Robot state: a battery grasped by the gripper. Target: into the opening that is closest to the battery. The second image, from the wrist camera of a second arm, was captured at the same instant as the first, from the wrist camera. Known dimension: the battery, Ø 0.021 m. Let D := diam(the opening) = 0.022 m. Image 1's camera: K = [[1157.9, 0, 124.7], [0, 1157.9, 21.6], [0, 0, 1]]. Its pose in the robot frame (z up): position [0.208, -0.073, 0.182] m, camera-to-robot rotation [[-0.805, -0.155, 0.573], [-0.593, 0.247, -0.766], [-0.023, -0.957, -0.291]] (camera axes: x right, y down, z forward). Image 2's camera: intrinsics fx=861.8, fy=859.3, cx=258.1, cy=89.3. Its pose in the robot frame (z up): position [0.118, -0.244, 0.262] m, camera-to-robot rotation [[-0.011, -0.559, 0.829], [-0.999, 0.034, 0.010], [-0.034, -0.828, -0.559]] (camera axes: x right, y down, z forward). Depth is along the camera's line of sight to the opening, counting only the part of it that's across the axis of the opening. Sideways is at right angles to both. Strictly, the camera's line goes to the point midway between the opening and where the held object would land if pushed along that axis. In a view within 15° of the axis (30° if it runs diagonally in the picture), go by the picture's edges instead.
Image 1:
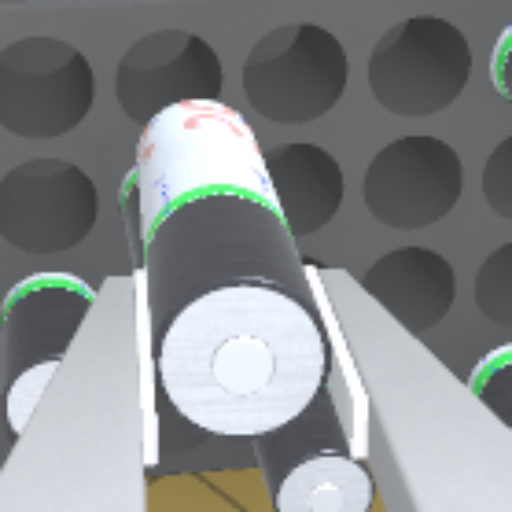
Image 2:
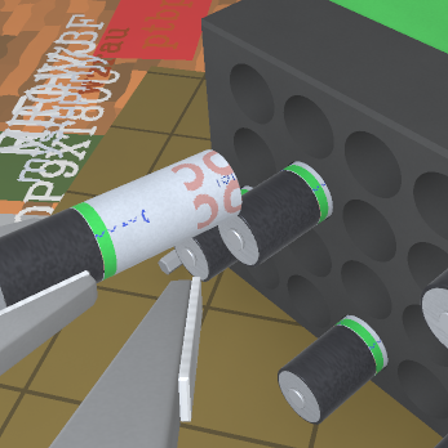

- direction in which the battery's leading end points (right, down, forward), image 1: [-0.01, -0.23, 0.97]

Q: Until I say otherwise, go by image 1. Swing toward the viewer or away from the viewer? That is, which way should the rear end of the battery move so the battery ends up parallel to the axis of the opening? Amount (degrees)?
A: 5° away

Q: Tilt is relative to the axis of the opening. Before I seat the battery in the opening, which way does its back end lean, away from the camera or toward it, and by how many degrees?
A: Toward the camera, by 5 degrees.
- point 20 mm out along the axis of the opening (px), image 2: [261, 155]
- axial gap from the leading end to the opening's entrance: 35.9 mm

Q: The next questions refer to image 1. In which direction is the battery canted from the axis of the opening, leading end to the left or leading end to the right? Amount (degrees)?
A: 3° right

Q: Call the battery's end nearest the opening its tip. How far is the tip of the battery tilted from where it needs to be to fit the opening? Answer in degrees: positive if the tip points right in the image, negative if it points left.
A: +3°
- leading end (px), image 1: [197, 156]
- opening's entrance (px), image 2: [308, 127]
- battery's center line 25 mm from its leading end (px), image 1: [209, 211]
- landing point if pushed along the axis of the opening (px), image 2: [308, 130]
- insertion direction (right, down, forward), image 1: [-0.10, -0.29, 0.95]

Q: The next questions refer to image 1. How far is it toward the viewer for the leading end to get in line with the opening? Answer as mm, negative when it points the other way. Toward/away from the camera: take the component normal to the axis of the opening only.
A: 1.1

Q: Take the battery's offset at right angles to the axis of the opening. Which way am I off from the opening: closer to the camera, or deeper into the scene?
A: Deeper into the scene.
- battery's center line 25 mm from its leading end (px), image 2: [146, 216]
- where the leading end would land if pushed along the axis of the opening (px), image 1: [169, 86]
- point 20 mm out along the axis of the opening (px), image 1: [183, 117]
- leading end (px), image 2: [221, 183]
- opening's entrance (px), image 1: [169, 81]
